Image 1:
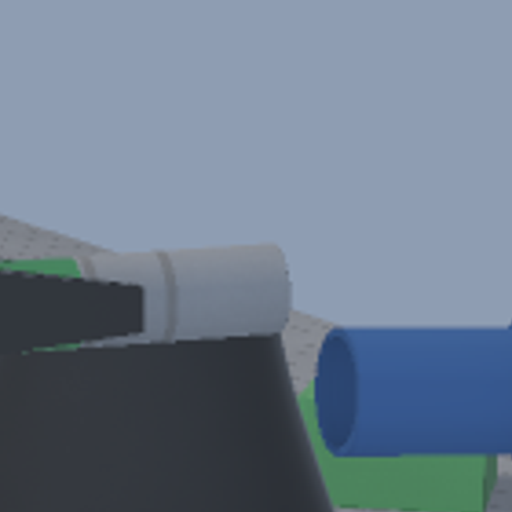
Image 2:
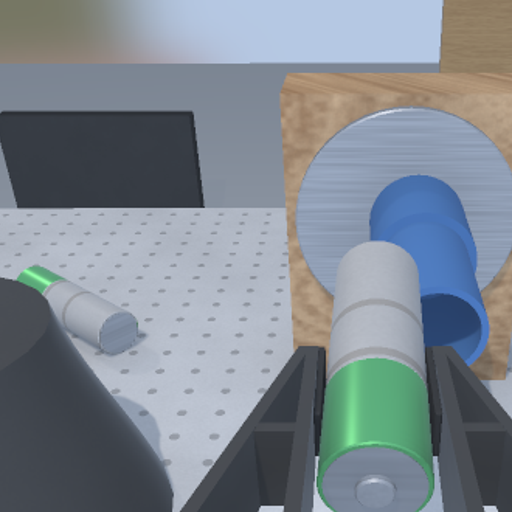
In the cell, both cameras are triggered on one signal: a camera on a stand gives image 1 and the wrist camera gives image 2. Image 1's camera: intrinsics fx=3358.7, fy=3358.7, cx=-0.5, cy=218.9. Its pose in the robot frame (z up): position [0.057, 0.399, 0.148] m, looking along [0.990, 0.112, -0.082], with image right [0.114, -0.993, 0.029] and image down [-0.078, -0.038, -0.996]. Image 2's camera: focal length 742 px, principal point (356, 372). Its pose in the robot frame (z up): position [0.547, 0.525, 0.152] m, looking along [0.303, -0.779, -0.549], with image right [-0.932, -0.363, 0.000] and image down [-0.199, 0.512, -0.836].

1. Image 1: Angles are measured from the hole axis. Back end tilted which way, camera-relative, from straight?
Away from the camera.
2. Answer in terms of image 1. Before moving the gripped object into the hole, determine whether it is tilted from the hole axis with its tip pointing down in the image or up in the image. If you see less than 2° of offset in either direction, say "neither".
Up
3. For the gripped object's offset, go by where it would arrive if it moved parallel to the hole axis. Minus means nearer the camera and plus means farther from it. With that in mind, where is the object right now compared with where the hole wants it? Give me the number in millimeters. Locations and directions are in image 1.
+10 mm
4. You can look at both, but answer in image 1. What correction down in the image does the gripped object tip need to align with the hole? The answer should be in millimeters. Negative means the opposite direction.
16
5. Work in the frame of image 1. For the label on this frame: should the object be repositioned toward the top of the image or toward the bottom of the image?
Bottom
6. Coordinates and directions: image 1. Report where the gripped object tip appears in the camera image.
(278, 287)
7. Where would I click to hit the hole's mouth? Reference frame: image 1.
(337, 391)
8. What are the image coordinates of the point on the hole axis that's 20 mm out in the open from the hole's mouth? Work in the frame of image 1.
(215, 392)
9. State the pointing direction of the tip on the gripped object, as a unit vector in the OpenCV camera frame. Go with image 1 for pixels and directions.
[0.97, -0.06, 0.22]
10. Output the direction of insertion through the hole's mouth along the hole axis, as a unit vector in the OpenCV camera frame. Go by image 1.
[0.97, 0.01, 0.26]
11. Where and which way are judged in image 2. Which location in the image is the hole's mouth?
(436, 333)
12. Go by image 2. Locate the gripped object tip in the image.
(377, 276)
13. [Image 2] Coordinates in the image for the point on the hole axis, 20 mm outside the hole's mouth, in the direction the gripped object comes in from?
(447, 393)
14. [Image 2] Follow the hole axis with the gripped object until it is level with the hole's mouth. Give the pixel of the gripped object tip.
(376, 261)
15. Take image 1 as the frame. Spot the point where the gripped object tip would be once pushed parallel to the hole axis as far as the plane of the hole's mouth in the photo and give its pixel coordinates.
(314, 288)
